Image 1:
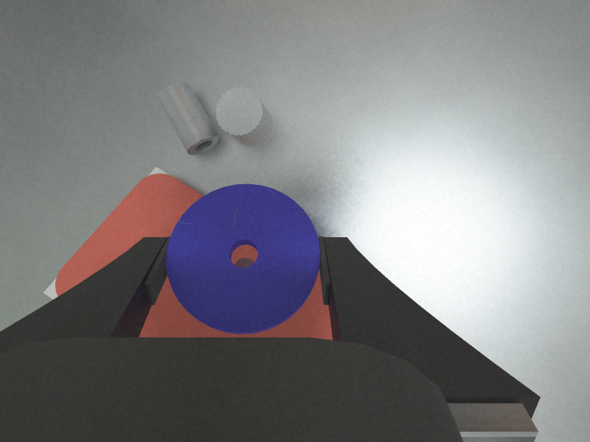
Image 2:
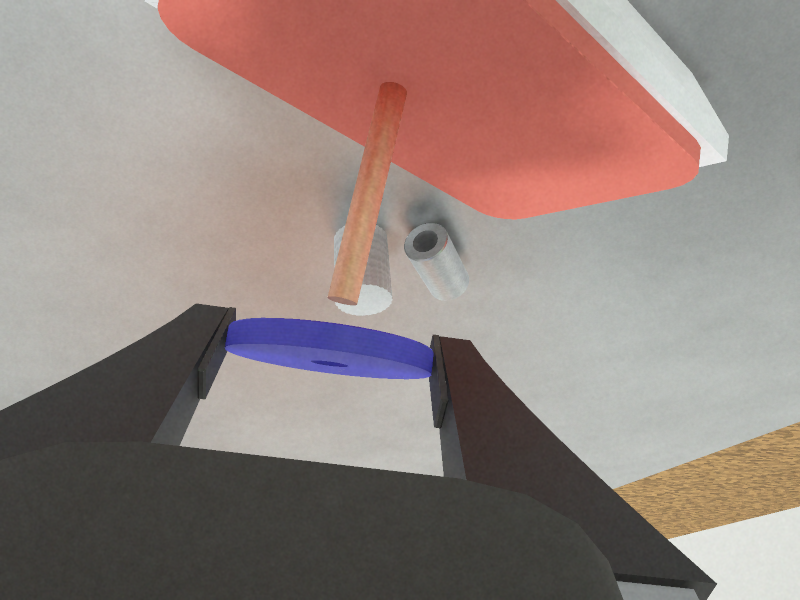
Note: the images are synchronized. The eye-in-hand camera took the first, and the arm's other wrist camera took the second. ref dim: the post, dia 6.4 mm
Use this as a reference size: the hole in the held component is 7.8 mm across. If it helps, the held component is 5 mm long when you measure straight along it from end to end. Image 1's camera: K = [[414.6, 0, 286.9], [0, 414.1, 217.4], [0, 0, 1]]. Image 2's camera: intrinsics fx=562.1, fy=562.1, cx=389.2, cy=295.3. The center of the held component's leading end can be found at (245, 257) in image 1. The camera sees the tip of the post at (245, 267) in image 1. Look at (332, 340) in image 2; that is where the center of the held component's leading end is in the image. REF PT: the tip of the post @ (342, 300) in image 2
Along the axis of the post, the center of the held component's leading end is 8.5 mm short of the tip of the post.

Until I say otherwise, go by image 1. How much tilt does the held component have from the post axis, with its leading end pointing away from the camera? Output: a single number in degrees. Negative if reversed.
1.3

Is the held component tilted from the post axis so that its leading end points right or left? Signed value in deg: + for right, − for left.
5.6

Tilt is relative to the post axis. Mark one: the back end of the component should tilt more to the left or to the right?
right

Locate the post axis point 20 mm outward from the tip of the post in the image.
(245, 247)

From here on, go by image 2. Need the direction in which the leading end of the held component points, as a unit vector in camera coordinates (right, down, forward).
[0.12, -0.96, 0.24]

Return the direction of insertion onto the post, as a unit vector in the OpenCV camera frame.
[0.21, -0.95, 0.22]

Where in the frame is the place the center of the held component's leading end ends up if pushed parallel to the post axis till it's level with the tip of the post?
(342, 301)

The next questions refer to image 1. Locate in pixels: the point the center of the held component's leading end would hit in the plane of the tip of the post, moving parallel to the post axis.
(245, 266)

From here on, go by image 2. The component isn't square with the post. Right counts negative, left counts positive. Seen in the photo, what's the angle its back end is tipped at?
-5.5°

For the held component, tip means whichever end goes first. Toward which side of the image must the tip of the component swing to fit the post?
Right

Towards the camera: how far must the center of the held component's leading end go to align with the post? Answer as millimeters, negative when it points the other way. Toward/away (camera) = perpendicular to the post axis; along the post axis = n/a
1

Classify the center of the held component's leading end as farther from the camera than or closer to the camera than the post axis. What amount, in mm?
Farther, 1 mm
